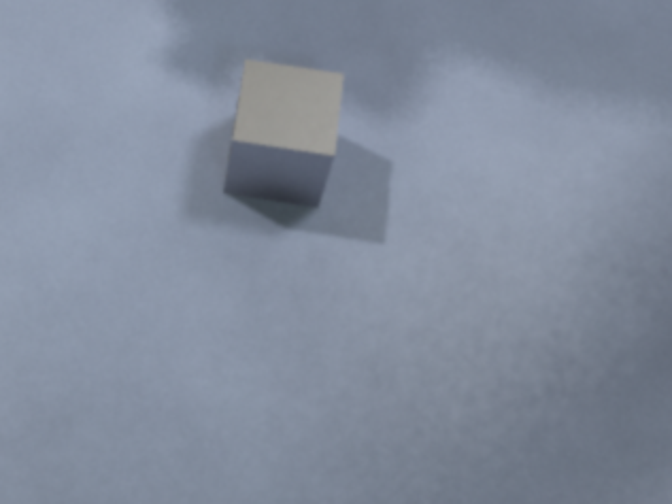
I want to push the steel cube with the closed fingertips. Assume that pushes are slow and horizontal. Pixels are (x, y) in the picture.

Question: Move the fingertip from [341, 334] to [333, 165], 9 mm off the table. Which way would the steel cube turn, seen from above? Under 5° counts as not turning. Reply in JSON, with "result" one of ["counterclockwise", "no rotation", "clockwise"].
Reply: {"result": "counterclockwise"}
